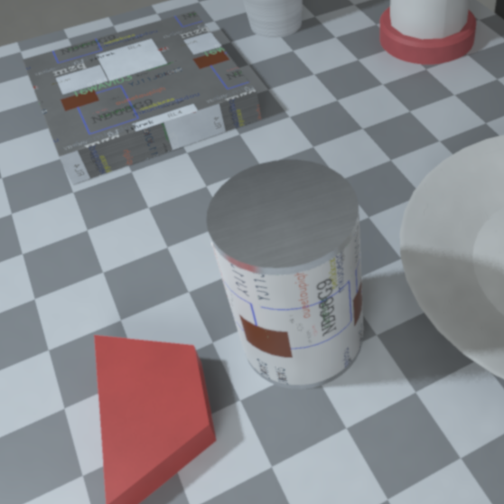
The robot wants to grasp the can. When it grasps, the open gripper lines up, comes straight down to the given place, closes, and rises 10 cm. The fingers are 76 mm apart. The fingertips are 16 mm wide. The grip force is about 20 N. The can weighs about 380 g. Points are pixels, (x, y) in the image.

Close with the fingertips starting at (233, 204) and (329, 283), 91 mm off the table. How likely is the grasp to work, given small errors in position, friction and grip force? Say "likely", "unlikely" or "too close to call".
too close to call
